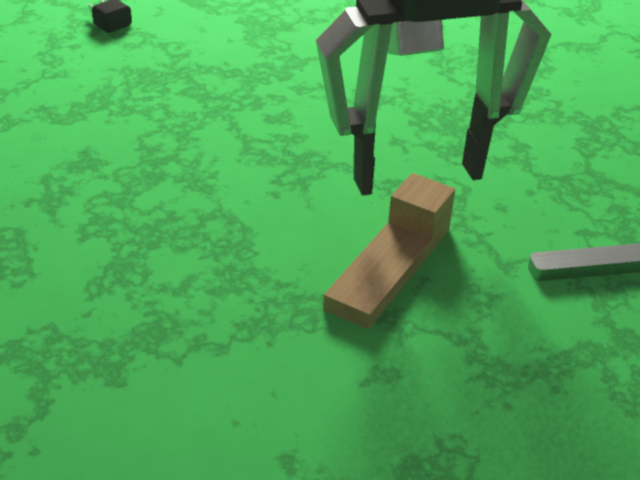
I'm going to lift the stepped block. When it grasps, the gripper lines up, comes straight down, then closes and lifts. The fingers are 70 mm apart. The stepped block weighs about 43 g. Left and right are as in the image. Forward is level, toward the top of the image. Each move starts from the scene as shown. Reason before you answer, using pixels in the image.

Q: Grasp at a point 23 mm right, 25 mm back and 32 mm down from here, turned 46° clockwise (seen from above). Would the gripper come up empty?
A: Open fingertips: (403, 222) and (498, 259)
Their height above the table: 9 mm
Way in: a finger hits the stepped block at (412, 185).
Answer: Yes.

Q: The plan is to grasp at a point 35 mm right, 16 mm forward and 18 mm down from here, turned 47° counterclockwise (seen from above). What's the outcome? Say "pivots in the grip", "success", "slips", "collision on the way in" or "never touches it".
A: Open fingertips: (444, 214) and (482, 162)
Their height above the table: 23 mm
Way in: a finger hits the stepped block at (433, 196).
Answer: collision on the way in
